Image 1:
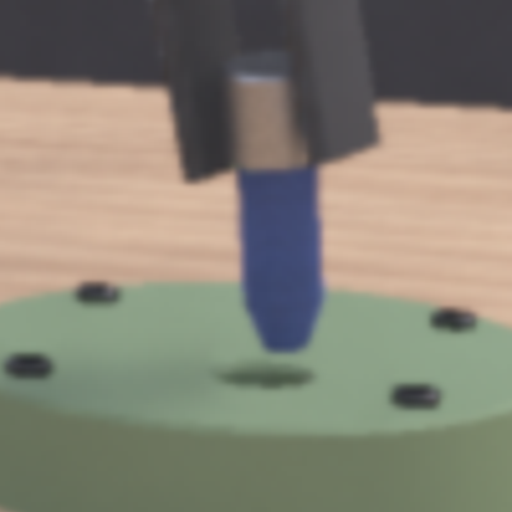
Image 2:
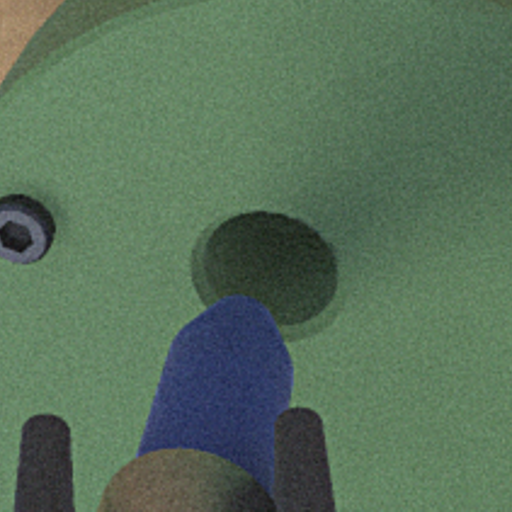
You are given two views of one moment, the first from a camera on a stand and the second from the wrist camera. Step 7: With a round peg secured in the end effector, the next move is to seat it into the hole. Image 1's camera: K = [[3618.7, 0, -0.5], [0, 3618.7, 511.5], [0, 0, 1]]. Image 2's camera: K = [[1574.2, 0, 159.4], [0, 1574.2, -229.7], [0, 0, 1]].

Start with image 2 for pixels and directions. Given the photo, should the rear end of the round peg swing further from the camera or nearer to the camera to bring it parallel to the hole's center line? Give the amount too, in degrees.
7° further
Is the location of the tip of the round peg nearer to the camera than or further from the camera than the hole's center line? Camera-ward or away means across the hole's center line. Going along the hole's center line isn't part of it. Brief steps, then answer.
Image 2: leading end at (240, 326), hole at (268, 276)
Image 1: leading end at (285, 346), hole at (262, 374)
Let g be the gap along the axis, d the offset away from image 2's camera, and s the offset to the right in image 2
s ≈ -1.2 mm
In image 2 it looks 4.5 mm out along the axis: 0.63 g + 0.78 d + 0.01 s = 4.5
In image 1 it looks 3.7 mm out along the axis: 0.97 g + 0.19 d + 0.15 s = 3.7
Solving: g = 3.4 mm, d = 3.0 mm
=> further
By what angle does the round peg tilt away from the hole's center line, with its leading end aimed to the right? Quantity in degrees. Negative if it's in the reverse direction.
-1
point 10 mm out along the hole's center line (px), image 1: (265, 296)
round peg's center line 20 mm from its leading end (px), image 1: (278, 191)
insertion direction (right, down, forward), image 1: [-0.02, 0.96, 0.28]
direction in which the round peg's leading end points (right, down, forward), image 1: [0.07, 0.93, 0.36]
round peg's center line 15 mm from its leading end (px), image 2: (212, 440)
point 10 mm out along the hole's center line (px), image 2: (247, 357)
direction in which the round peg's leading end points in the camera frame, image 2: [0.19, -0.23, 0.96]
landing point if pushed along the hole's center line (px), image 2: (247, 299)
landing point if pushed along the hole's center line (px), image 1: (284, 372)
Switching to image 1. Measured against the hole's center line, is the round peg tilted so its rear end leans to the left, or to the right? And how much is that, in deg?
5° left
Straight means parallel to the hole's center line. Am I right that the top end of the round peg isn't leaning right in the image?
Yes
